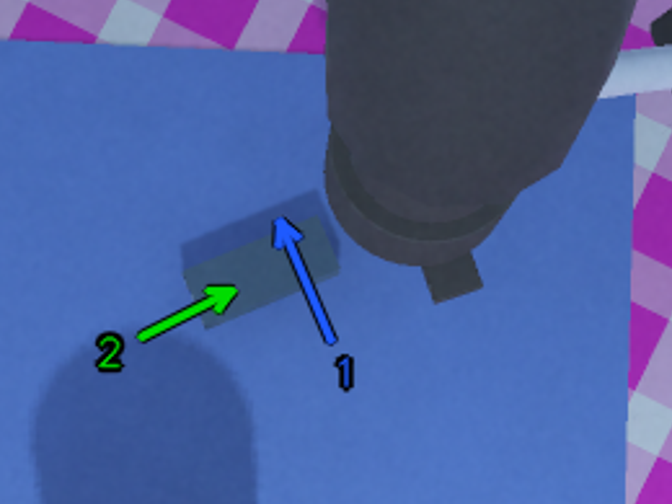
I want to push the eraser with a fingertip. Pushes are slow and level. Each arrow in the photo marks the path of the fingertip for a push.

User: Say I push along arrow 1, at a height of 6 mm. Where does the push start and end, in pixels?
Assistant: From [331, 340] to [280, 222]

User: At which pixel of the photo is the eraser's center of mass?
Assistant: [261, 273]

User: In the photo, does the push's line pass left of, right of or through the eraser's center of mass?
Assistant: Right of it

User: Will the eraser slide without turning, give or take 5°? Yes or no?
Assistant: No
